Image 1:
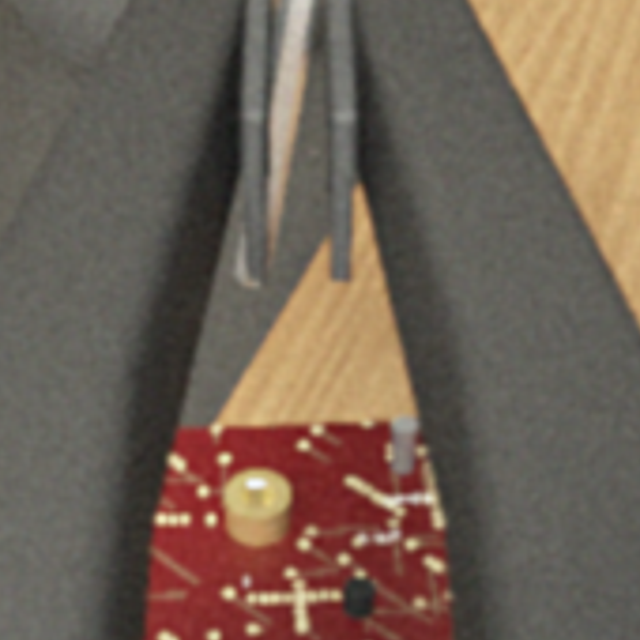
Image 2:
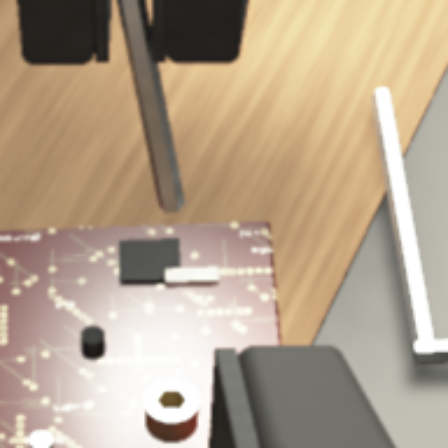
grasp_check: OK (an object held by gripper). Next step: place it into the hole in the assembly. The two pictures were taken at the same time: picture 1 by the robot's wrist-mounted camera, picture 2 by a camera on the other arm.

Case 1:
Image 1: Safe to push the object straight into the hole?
Not yet. Tilt the object's top 8° left, pivoting on its tip. Twist it 3° counterclockwise, as seen from its top. Shift the object 3 mm away from the camera. Then push it straight in.
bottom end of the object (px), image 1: (251, 277)
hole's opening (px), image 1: (257, 494)
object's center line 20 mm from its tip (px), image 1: (274, 144)
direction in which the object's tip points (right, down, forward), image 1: [-0.15, 0.85, 0.51]
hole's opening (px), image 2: (171, 400)
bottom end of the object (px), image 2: (172, 205)
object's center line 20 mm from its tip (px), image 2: (151, 102)
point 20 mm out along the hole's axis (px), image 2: (171, 317)
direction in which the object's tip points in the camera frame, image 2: [0.21, 0.63, 0.74]
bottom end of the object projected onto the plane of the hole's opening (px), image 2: (171, 388)
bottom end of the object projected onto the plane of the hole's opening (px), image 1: (257, 507)

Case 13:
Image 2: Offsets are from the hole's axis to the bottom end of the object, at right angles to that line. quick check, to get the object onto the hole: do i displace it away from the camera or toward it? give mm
toward the camera, 3 mm

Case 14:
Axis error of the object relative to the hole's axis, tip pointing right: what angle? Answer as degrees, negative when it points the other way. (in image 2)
8

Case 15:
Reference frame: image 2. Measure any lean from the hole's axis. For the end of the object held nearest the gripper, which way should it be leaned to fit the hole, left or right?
right
